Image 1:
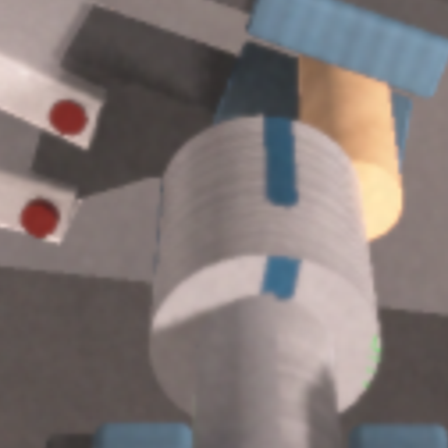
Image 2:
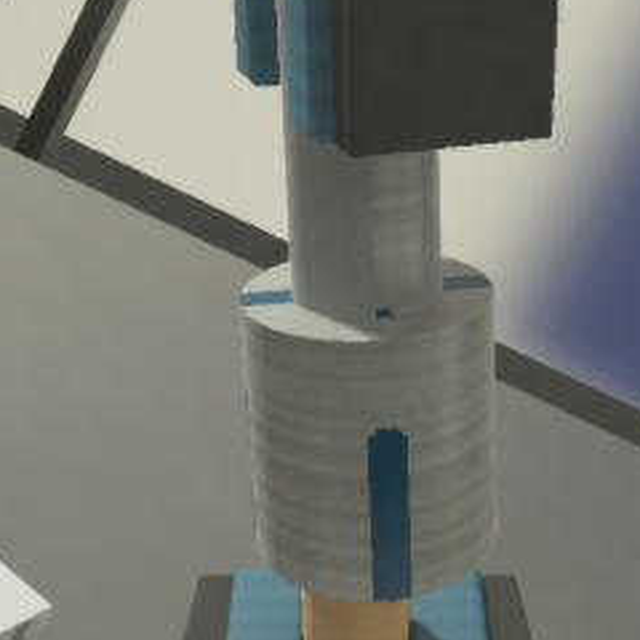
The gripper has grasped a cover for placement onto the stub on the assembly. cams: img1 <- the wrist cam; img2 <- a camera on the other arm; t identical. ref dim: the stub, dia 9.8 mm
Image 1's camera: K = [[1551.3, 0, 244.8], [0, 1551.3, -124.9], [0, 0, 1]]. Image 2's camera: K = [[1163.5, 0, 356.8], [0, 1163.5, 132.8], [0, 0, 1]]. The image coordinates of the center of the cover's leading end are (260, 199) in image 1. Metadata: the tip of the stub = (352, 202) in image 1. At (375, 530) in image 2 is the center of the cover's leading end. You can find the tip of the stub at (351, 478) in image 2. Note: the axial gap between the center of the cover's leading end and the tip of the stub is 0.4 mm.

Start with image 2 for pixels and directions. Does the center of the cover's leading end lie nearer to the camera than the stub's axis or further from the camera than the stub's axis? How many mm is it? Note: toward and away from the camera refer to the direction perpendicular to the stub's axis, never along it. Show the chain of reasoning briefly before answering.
Image 2: leading end at (375, 530), stub at (351, 478)
Image 1: leading end at (260, 199), stub at (352, 202)
Let g be the gap along the axis, d the offset away from image 2's camera, and s the offset to the right in image 2
s ≈ 2.0 mm
In image 2 it looks -4.2 mm out along the axis: 0.86 g + 0.51 d - 0.01 s = -4.2
In image 1 it looks -9.0 mm across the axis (right is positive): 0.93 d - 0.36 s = -9.0
Solving: g = 0.4 mm, d = -8.9 mm
So: Nearer, 8.9 mm
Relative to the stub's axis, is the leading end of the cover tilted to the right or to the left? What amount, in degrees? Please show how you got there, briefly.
Leading end at (375, 530)
30 mm back along its center line: (362, 181)
If it were straight, that would be at (368, 183)
The difference has a component of 5.8 px to the left
At about 13.0 px/mm, that's 5.8 / 13.0 = 0.4 mm
Its rear end leans asin(0.4 / 30) = 1° that way, so its leading end points to the right
So: Right, 1 degree
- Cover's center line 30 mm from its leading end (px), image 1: (266, 424)
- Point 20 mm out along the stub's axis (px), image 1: (363, 343)
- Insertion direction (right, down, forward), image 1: [0.01, -0.43, 0.90]
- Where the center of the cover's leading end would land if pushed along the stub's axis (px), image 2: (375, 534)
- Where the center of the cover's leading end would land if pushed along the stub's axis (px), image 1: (260, 197)
